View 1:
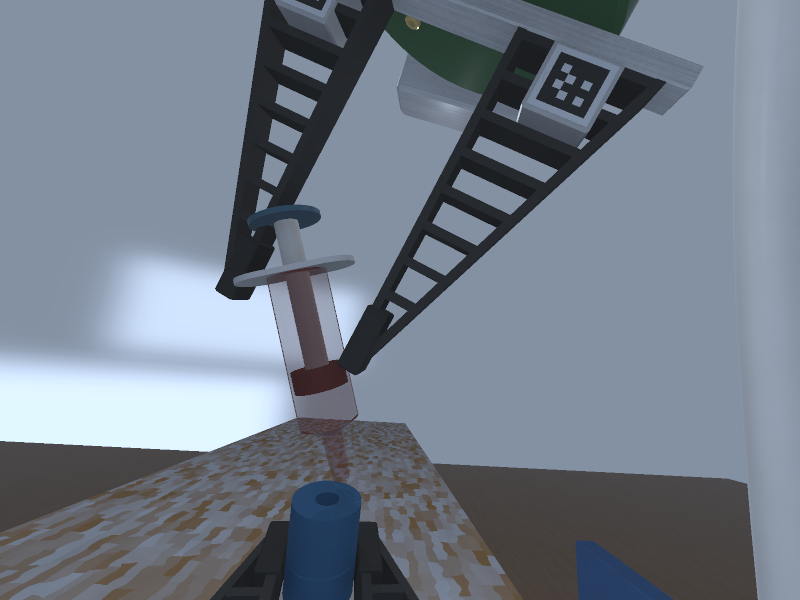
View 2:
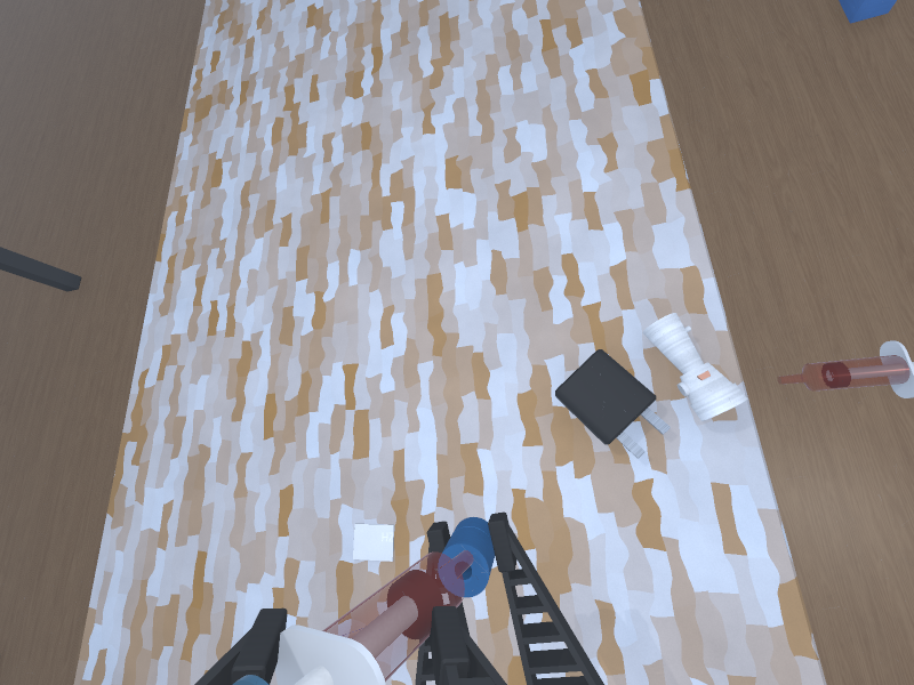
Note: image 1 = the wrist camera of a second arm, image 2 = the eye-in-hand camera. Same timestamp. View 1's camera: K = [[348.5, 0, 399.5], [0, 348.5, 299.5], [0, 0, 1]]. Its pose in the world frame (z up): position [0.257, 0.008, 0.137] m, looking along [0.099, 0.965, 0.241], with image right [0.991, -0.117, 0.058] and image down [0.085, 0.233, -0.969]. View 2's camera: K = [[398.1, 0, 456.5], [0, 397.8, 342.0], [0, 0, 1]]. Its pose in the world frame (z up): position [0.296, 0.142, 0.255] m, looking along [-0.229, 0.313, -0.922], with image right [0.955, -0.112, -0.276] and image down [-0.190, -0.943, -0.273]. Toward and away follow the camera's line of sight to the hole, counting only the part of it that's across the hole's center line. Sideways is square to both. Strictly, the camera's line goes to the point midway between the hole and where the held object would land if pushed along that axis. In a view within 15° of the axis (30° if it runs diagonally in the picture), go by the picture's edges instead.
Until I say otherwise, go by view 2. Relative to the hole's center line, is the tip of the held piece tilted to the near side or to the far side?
near side
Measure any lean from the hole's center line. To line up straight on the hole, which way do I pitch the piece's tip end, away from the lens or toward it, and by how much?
Away from the lens, 7.2°
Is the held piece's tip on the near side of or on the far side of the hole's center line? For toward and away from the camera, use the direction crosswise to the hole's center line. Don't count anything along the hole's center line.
near side
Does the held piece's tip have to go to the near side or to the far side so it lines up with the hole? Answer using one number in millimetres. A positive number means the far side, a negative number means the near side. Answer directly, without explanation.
6.3
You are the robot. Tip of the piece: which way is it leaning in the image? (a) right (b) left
a
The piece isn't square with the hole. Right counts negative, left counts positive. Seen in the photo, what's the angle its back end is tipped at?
17.2°
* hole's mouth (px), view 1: [327, 498]
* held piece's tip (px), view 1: [341, 477]
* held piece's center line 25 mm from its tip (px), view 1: [322, 390]
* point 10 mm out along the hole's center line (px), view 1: [331, 461]
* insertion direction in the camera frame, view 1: [-0.10, 0.99, 0.00]
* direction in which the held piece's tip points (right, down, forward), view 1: [0.22, 0.98, -0.02]
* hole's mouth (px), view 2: [463, 570]
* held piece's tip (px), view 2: [467, 557]
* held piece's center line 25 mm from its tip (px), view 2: [423, 596]
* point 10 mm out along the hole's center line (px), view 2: [456, 587]
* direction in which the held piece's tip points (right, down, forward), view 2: [0.52, 0.03, 0.85]
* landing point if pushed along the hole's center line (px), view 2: [469, 553]
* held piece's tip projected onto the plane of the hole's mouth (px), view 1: [340, 487]
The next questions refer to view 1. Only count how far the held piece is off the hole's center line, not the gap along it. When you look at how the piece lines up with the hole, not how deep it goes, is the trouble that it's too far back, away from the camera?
Yes
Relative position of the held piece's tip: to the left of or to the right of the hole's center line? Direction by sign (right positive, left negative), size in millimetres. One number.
3.3
